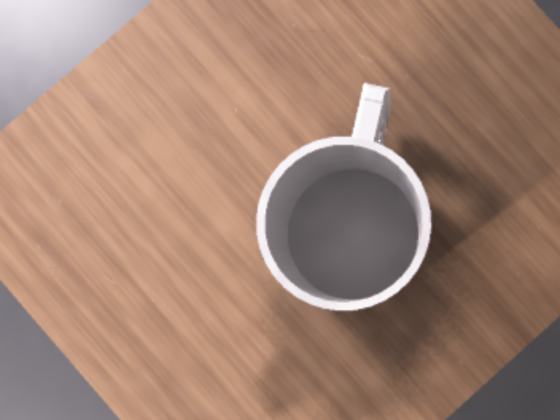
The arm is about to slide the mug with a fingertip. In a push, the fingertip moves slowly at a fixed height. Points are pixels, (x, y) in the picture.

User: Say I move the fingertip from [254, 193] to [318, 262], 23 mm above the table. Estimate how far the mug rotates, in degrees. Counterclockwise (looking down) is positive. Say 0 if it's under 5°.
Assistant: 38
